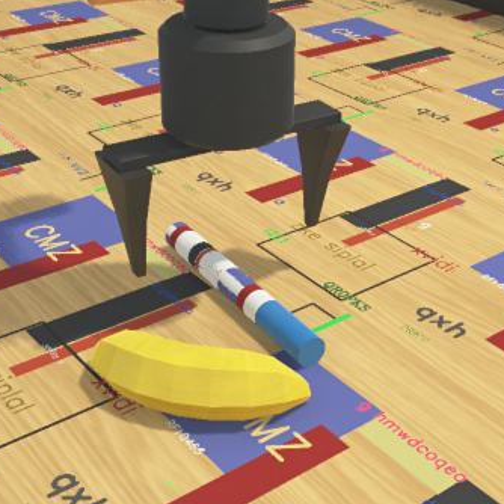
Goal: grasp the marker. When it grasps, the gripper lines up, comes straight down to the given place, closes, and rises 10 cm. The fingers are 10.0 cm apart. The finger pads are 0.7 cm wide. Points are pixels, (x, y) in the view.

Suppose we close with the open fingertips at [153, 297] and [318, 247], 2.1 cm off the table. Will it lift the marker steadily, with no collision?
No.
